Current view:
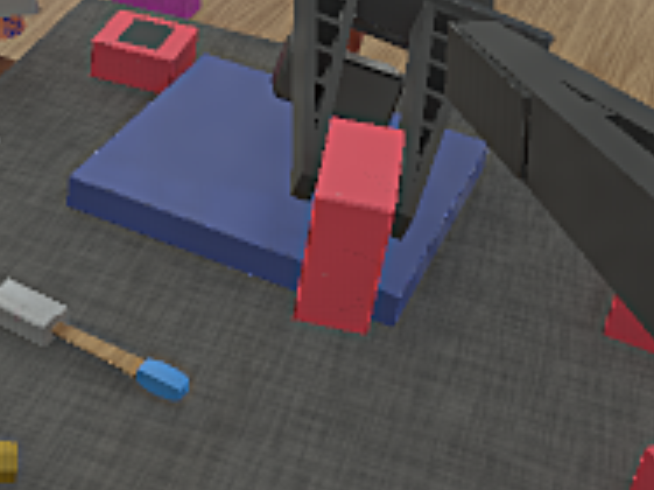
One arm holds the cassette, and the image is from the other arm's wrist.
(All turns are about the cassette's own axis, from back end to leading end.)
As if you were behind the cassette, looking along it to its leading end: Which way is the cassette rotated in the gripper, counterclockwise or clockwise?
Clockwise
